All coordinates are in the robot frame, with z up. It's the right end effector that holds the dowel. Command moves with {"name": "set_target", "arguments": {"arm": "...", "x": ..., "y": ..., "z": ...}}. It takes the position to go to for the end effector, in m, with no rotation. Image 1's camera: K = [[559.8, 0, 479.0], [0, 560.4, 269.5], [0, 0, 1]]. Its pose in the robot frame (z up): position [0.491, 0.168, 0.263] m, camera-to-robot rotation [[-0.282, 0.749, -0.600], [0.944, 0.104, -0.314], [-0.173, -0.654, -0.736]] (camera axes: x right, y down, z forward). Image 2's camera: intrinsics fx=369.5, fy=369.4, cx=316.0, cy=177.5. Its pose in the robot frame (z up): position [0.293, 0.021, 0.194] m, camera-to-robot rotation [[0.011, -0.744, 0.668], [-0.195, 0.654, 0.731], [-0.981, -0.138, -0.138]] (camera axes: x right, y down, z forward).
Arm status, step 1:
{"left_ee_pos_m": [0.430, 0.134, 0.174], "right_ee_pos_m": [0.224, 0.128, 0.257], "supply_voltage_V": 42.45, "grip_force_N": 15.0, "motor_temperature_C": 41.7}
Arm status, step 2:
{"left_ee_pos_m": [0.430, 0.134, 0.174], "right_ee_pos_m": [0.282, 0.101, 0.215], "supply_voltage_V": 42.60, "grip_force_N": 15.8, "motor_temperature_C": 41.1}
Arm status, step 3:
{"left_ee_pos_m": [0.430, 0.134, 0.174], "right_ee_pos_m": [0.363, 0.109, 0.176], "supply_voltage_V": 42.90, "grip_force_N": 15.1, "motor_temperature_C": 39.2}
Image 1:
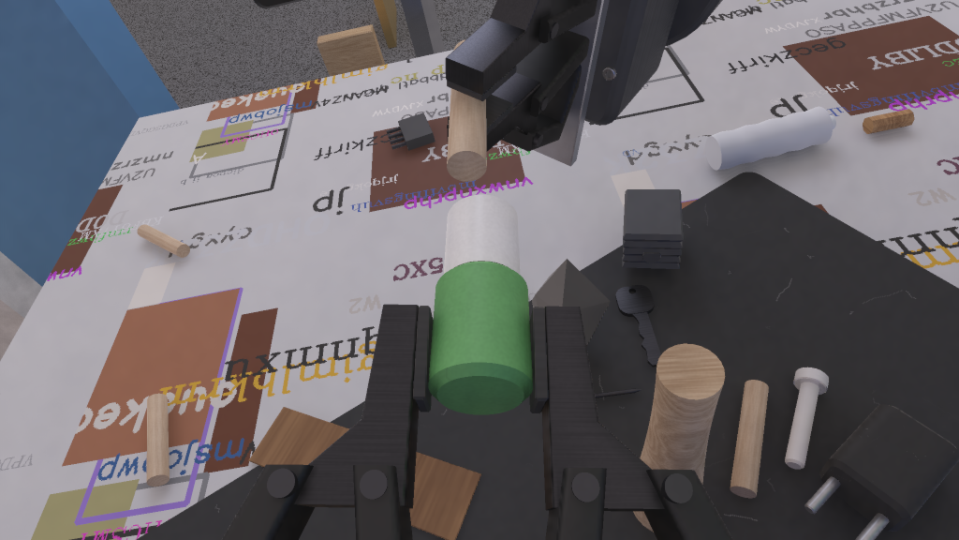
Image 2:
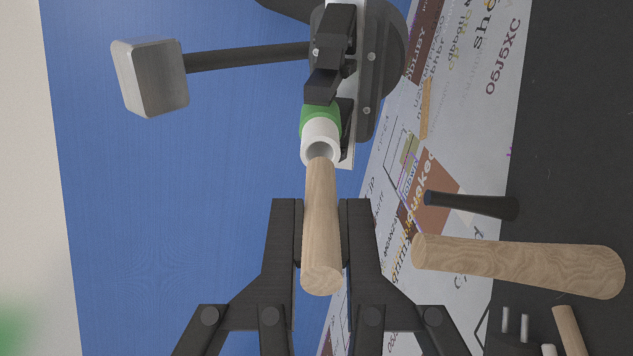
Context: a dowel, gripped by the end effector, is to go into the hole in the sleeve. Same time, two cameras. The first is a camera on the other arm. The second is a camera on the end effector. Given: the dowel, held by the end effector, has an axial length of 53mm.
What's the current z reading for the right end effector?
0.176
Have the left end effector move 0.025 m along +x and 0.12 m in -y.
{"name": "set_target", "arguments": {"arm": "left", "x": 0.455, "y": 0.014, "z": 0.174}}
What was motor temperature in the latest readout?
39.2 C
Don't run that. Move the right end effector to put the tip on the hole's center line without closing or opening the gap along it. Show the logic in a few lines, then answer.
Now at [0.363, 0.109, 0.176]
Move by [-0.001, 0.004, -0.001]
x: 0.363 - 0.001 = 0.362
y: 0.109 + 0.004 = 0.113
z: 0.176 - 0.001 = 0.175
Answer: {"name": "set_target", "arguments": {"arm": "right", "x": 0.362, "y": 0.113, "z": 0.175}}
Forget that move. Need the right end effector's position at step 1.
[0.224, 0.128, 0.257]
